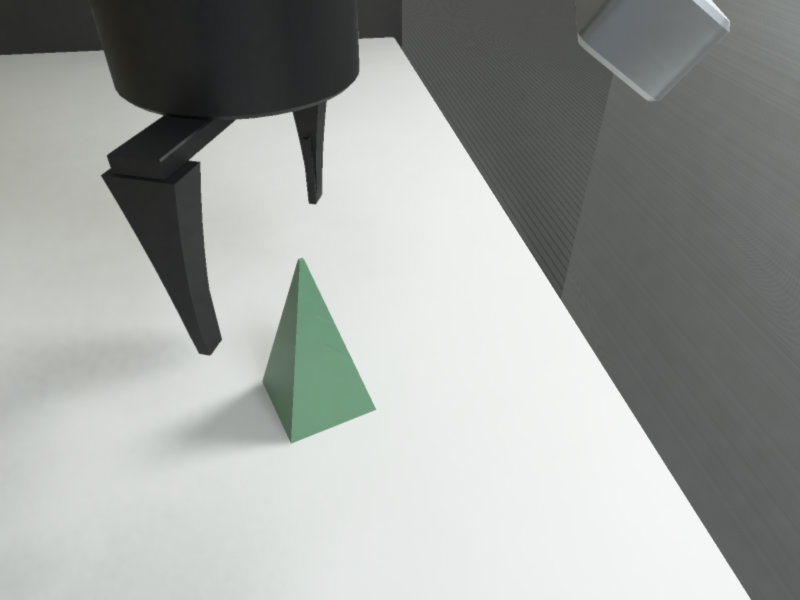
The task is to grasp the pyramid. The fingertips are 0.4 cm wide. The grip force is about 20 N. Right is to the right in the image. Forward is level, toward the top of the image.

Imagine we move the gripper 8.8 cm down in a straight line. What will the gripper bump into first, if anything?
The pyramid
